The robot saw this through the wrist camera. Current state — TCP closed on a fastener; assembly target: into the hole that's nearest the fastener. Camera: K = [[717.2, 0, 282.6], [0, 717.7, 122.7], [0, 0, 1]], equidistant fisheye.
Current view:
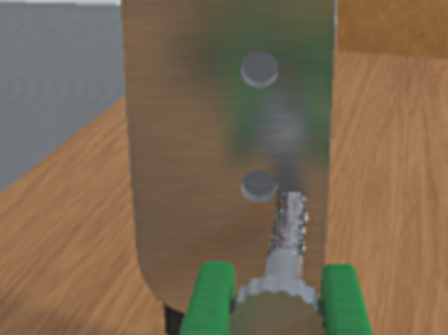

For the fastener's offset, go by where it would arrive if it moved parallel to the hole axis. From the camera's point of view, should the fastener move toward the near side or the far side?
Toward the near side.
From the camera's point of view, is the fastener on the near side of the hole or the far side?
The far side.
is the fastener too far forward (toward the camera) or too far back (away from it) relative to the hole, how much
too far back, 4 mm
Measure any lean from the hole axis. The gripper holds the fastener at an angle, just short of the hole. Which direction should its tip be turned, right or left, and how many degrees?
Left, 4 degrees
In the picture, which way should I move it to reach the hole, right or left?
left
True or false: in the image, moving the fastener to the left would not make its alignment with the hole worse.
True
